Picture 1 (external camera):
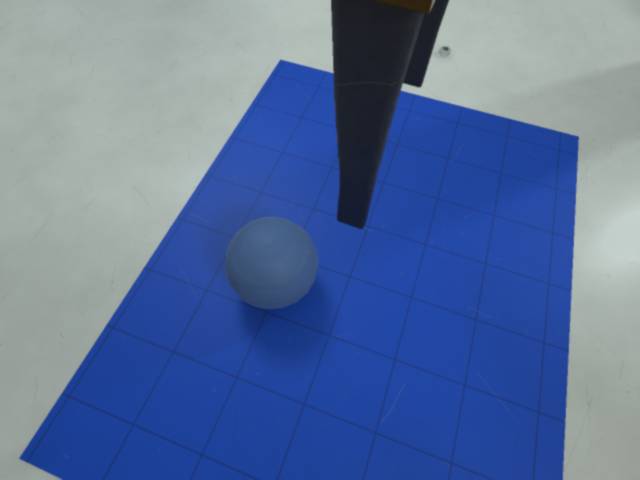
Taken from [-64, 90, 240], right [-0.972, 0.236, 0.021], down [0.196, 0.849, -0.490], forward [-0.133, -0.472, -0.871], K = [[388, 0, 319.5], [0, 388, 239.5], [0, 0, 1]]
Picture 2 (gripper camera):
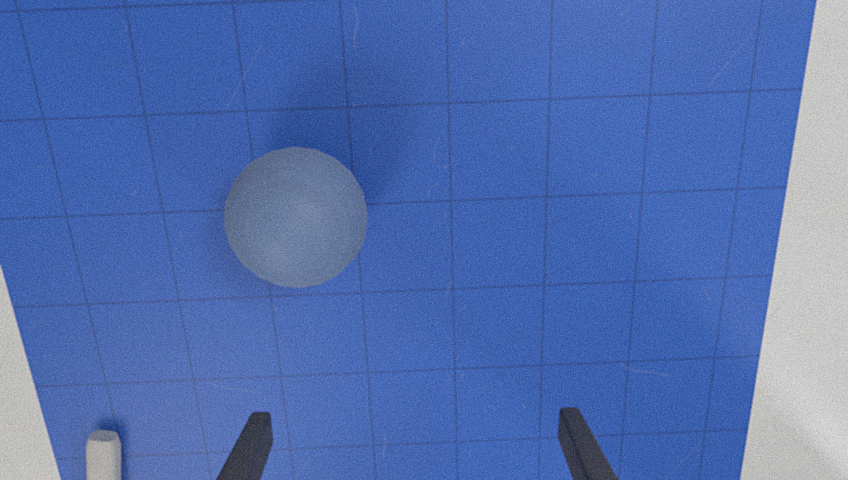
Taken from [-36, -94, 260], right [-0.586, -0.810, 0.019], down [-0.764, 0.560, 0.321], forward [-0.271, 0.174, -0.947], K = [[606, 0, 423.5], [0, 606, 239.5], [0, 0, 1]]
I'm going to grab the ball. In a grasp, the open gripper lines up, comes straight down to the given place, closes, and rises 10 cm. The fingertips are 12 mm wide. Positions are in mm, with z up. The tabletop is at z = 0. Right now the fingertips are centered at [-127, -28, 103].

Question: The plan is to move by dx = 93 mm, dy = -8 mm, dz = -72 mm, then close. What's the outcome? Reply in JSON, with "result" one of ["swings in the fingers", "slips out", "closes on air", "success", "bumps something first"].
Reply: {"result": "closes on air"}

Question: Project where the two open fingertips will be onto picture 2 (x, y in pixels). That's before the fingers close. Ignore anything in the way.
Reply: [167, 129] and [401, 127]

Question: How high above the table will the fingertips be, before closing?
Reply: 32 mm
